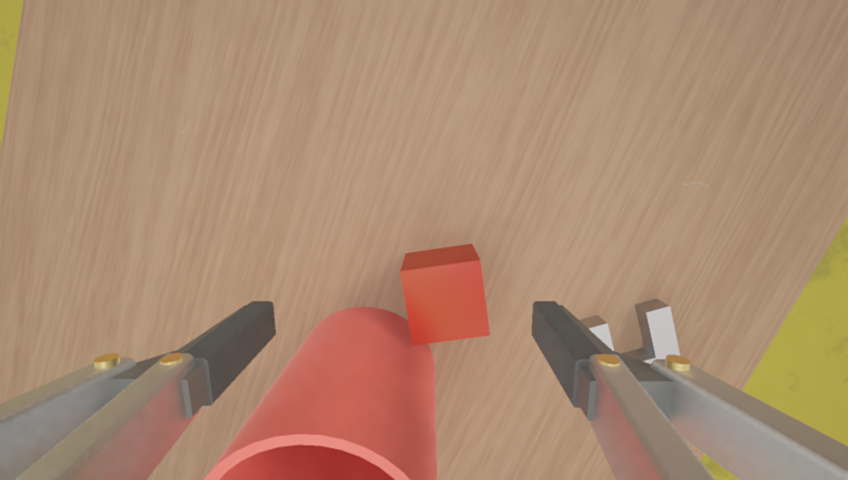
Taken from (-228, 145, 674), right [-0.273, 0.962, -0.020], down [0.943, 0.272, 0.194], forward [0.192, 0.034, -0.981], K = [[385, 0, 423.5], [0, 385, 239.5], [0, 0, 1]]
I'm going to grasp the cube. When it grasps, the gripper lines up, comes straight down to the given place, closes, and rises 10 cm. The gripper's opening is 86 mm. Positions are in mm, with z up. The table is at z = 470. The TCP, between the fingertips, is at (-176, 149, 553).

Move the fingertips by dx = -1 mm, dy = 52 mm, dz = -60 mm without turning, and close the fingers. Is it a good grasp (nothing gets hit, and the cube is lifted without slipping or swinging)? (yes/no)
no

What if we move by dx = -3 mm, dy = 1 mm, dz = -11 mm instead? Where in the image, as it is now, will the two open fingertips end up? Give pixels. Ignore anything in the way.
(291, 299) and (529, 299)

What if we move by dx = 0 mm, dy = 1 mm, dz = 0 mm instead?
(278, 319) and (534, 319)

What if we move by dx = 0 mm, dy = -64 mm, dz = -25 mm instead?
(142, 251) and (359, 250)

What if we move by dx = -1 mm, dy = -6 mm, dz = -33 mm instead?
(293, 282) and (498, 282)
